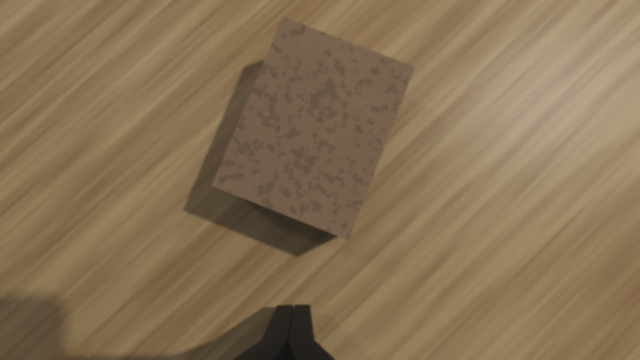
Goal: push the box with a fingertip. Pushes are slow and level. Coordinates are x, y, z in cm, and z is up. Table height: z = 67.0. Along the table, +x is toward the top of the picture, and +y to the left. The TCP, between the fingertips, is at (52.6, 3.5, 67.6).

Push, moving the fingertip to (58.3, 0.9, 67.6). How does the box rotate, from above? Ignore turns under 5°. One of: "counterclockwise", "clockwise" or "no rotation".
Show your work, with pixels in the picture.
The push goes from (293, 332) to (365, 172).
In the picture, it goes mostly up.
The center of mass is at (315, 133).
The push's line passes right of the center of mass.
Pushing up, right of the center of mass, turns it counterclockwise.
Answer: counterclockwise

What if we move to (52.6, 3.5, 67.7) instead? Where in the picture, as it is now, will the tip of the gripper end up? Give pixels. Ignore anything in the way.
(294, 332)
